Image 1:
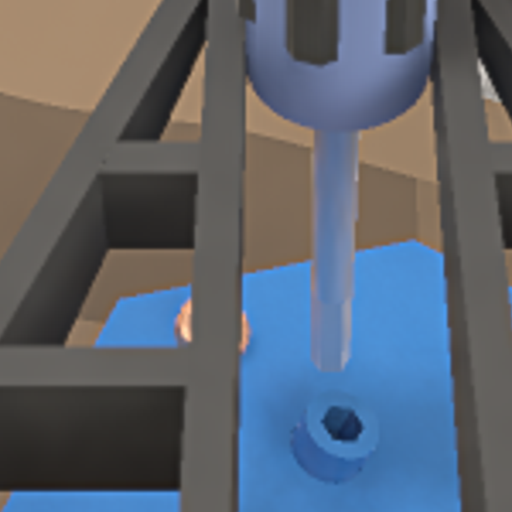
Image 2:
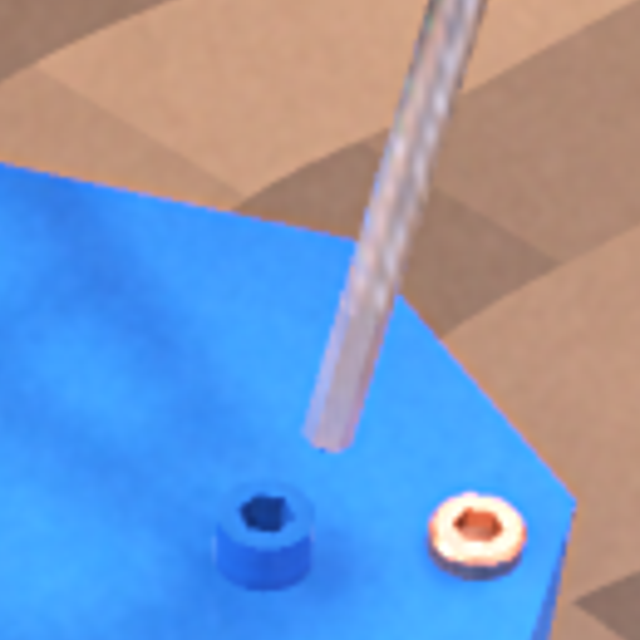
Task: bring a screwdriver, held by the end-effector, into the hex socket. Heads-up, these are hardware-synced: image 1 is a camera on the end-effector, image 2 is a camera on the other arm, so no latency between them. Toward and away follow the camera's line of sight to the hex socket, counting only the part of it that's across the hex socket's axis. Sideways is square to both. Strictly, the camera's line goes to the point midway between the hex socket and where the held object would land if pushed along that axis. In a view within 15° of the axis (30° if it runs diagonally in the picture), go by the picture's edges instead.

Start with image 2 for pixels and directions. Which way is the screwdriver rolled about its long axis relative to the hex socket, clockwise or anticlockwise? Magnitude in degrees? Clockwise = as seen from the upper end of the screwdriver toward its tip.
0°
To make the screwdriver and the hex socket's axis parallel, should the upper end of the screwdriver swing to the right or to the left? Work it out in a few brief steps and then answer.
Tip at [325, 441]
30 mm back along its center line: [455, 12]
If it were straight, that would be at [357, 53]
The difference has a component of 97.2 px to the right
At about 16.96 px/mm, that's 97.2 / 16.96 = 5.7 mm
Its upper end leans asin(5.7 / 30) = 11° that way, so its tip points to the left
Final answer: Left
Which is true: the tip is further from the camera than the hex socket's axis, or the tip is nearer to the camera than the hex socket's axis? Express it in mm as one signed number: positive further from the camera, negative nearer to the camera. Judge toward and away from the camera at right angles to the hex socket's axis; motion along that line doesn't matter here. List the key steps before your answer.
Image 2: tip at [325, 441], hex socket at [266, 513]
Image 1: tip at [329, 358], hex socket at [342, 424]
Let g be the gap along the axis, d the offset away from image 2's camera, and s the offset to the right in image 2
s ≈ 3.7 mm
In image 2 it looks 5.0 mm out along the axis: 0.72 g + 0.69 d - 0.01 s = 5.0
In image 1 it looks 4.1 mm out along the axis: 0.62 g - 0.72 d + 0.31 s = 4.1
Solving: g = 6.0 mm, d = 1.1 mm
Final answer: 1.1
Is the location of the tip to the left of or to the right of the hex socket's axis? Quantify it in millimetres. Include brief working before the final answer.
Tip at [325, 441], hex socket at [266, 513]
Gap along the axis ≈ 6.0 mm
Pushed straight in, it lands at [320, 506]
Its miss has a component of 53.6 px to the right
Scale that way ≈ 14.44 px/mm
Offset = 53.6 / 14.44 = 3.7 mm
Final answer: Right, 3.7 mm
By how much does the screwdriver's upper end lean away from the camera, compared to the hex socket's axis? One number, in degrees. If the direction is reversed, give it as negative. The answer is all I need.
14
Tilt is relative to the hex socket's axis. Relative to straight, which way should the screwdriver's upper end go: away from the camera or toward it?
Its upper end should go toward the camera.
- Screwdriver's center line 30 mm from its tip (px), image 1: [336, 121]
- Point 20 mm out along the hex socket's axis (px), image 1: [423, 290]
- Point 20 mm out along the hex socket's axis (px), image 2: [279, 282]
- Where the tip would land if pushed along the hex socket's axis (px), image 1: [308, 397]
